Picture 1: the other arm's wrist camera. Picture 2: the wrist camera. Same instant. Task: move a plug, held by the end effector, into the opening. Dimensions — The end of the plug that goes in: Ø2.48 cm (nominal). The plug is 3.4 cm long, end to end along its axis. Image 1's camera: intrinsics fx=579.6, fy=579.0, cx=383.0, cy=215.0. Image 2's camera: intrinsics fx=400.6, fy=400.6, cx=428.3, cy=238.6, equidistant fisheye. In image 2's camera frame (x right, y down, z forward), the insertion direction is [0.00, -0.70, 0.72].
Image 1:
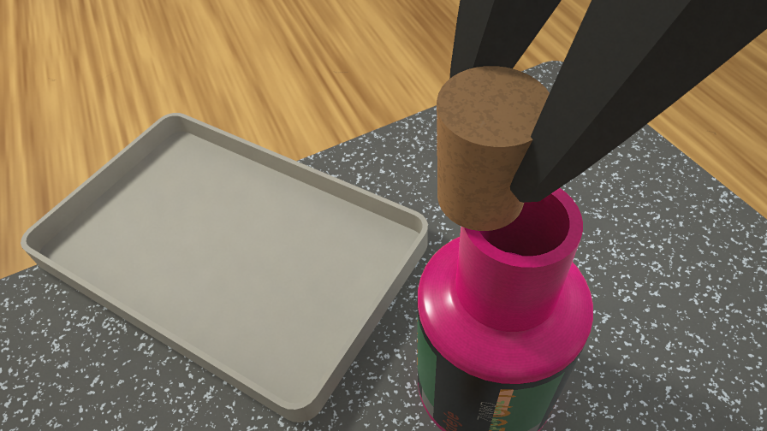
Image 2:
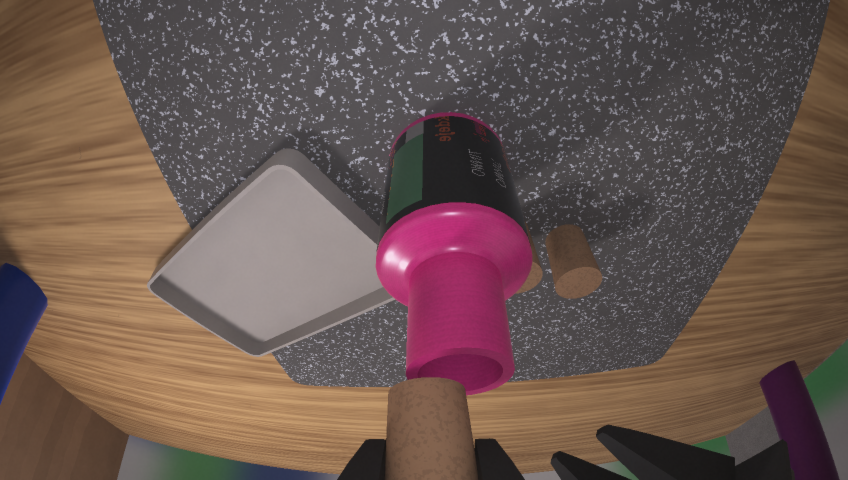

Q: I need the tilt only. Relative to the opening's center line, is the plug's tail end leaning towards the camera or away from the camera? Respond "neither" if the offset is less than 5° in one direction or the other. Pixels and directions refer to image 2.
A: neither
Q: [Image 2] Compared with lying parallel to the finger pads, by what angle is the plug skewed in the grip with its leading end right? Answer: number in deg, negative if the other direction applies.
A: -2.7
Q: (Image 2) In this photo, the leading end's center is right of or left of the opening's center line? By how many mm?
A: left, 10 mm
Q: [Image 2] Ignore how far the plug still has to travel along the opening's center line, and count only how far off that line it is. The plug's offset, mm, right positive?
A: -10 mm
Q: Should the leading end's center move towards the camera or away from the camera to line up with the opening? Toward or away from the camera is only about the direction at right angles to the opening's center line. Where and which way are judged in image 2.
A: towards
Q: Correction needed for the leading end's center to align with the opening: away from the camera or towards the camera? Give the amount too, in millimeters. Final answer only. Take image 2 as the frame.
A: towards, 7 mm
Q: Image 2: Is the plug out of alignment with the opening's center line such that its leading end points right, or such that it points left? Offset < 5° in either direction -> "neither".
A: neither
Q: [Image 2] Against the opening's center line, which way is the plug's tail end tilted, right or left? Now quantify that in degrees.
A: right, 2.7°
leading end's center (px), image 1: (480, 195)
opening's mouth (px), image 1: (521, 218)
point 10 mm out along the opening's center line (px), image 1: (527, 193)
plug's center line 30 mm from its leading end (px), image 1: (493, 115)
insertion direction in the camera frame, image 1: [0.05, 0.63, 0.78]
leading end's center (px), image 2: (426, 393)
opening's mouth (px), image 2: (460, 374)
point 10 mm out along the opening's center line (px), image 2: (462, 405)
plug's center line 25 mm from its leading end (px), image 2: (431, 472)
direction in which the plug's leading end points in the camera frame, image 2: [-0.05, -0.70, 0.71]
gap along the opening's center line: 3 mm
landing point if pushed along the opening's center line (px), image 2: (426, 385)
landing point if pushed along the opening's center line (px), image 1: (479, 202)
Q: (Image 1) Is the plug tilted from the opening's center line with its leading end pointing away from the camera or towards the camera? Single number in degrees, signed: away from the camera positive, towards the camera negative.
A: 2.5
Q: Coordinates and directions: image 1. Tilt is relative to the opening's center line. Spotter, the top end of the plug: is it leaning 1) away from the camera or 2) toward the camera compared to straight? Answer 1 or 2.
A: 2
